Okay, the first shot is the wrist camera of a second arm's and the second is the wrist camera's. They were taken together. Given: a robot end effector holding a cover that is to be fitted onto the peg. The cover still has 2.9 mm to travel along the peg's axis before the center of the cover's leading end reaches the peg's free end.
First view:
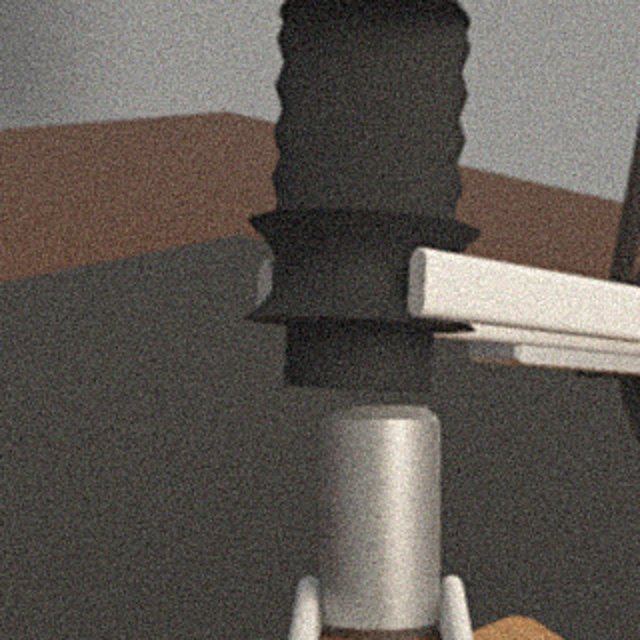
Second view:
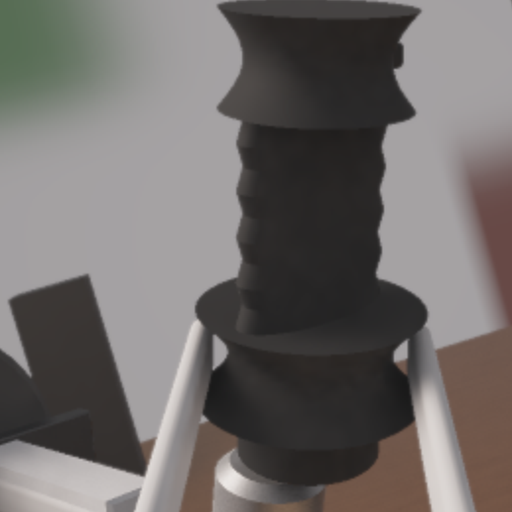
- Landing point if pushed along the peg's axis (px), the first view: (357, 408)
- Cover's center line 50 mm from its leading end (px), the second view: (315, 133)
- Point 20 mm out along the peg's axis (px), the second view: (284, 344)
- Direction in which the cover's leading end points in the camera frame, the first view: [-0.05, 1.00, 0.08]
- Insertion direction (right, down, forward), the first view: [0.00, 1.00, 0.03]

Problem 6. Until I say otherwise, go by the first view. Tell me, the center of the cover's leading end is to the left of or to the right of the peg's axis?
Left

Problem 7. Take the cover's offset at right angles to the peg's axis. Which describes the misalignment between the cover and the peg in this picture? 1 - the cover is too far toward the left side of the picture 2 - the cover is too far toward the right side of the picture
1

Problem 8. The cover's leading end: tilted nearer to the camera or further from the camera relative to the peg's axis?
Further

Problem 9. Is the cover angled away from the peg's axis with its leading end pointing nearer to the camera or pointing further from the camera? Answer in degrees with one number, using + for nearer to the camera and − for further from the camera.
-3
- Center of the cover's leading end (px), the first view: (357, 389)
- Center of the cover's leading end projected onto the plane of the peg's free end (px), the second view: (306, 466)

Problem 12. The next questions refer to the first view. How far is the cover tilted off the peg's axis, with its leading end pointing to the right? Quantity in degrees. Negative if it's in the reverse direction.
-3

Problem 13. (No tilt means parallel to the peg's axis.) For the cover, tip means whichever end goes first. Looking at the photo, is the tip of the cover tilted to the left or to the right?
To the left.
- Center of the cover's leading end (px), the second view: (307, 449)
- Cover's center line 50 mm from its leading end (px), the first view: (373, 44)
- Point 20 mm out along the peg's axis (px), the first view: (379, 269)
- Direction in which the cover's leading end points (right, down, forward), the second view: [-0.02, 0.95, 0.30]
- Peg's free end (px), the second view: (272, 461)
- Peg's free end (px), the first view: (380, 407)

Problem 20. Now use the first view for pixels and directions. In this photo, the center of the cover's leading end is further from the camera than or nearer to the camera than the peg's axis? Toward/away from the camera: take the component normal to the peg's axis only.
Further

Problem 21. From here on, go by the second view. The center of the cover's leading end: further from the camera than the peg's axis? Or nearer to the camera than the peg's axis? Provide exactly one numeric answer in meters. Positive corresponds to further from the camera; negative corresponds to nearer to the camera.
0.000

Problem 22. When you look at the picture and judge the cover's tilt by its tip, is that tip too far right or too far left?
The tip is too far right.

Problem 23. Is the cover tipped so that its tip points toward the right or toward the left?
Its tip points toward the right.
